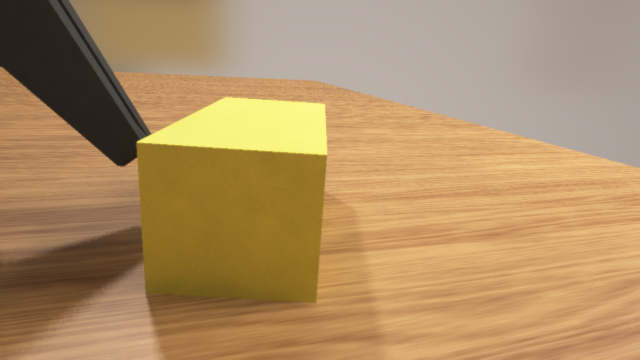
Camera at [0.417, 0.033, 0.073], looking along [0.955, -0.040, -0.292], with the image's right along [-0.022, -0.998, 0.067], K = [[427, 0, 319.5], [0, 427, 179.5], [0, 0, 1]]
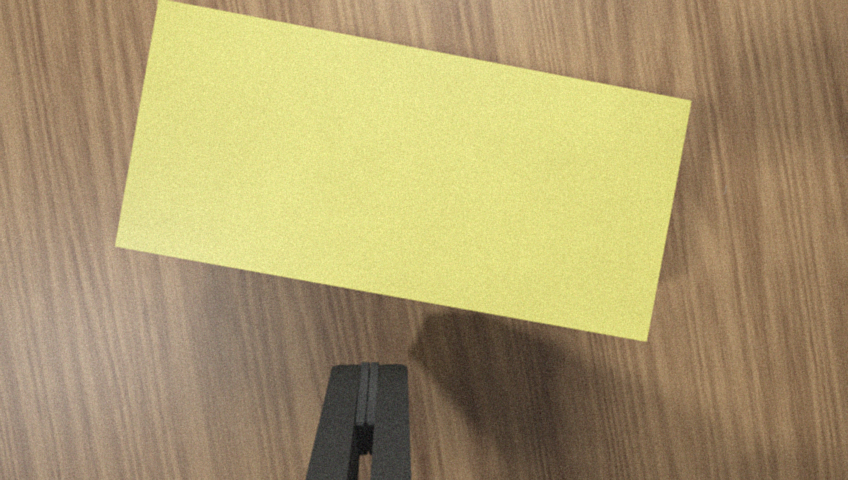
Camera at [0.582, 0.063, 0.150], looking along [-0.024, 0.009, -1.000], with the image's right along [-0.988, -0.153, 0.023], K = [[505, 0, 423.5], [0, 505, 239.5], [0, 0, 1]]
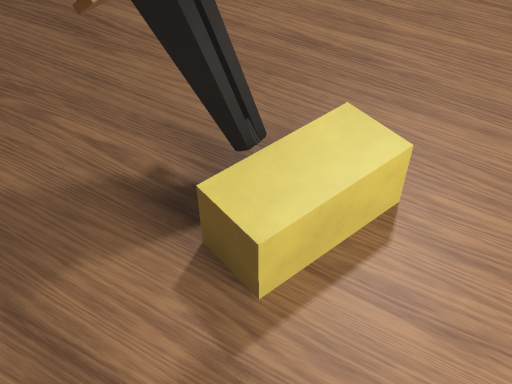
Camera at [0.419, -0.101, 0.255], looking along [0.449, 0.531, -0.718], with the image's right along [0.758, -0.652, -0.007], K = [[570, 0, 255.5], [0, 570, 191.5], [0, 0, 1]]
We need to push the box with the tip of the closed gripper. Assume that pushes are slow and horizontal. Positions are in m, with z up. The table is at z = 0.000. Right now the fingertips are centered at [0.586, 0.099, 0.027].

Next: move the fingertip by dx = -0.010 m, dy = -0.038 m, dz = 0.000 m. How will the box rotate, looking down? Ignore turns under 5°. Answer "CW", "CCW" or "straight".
CCW

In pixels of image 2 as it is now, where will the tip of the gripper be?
[435, 230]

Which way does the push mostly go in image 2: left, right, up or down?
up

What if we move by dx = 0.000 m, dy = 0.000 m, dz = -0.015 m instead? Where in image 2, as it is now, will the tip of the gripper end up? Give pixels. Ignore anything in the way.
[376, 362]

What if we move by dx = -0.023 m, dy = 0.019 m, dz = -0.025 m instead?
[447, 429]

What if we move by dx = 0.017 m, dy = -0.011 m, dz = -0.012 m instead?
[316, 313]

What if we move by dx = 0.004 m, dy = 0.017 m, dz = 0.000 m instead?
[344, 442]
